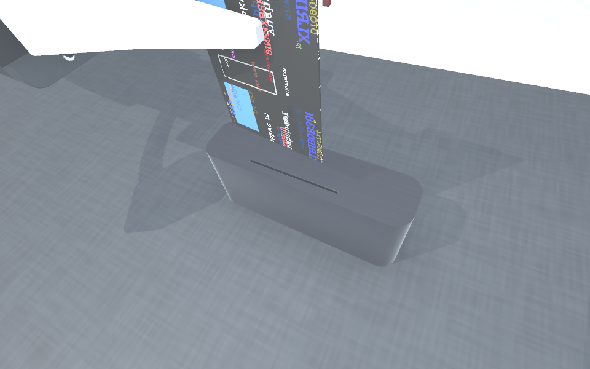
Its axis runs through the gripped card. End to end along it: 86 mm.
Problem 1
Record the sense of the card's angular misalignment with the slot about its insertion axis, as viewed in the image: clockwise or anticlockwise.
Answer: clockwise
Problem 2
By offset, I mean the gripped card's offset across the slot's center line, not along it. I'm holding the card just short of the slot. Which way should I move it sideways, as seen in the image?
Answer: Right.
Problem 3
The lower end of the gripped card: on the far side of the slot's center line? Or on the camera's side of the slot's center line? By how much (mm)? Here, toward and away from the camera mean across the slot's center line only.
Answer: far side, 4.1 mm
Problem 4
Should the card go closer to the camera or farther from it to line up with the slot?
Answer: Closer
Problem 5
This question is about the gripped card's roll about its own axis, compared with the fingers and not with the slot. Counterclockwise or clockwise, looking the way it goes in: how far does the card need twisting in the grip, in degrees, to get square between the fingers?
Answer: counterclockwise, 6 degrees
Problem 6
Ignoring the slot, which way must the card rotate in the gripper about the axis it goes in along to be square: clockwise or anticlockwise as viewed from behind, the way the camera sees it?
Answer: anticlockwise
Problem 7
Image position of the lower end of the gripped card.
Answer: (274, 141)
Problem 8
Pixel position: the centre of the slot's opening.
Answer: (291, 175)
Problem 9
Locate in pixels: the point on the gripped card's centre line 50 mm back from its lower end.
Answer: (253, 43)
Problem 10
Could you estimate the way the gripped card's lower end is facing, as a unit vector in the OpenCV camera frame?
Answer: [0.10, 0.58, 0.81]
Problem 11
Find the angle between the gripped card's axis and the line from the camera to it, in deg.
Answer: 45 degrees
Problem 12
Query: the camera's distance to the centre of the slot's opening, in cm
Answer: 16.3 cm
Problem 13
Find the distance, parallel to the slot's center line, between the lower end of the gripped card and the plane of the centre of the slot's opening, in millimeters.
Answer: 23.7 mm
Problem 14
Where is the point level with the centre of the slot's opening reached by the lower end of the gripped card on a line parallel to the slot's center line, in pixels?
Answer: (281, 171)
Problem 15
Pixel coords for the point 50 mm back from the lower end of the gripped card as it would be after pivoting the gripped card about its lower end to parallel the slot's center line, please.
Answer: (253, 43)
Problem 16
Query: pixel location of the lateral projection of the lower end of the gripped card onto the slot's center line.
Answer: (286, 145)
